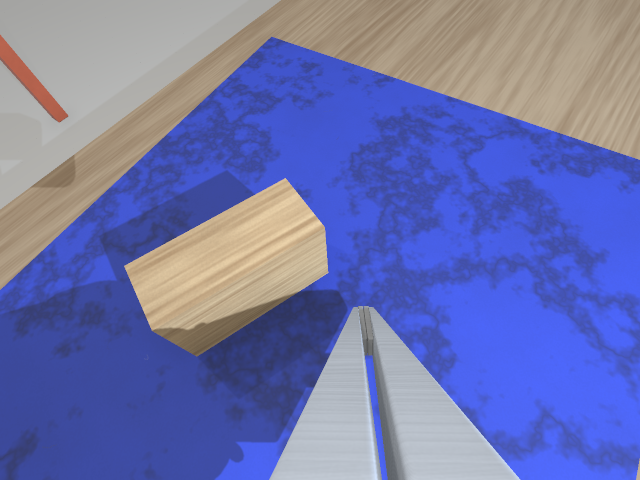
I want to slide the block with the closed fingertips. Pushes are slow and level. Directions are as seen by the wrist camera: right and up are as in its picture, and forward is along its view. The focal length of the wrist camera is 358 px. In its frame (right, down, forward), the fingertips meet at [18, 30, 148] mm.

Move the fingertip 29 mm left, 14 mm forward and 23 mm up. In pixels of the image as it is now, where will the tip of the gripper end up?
[295, 256]

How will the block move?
It slides, and turns counterclockwise by about 15° (seen from above).
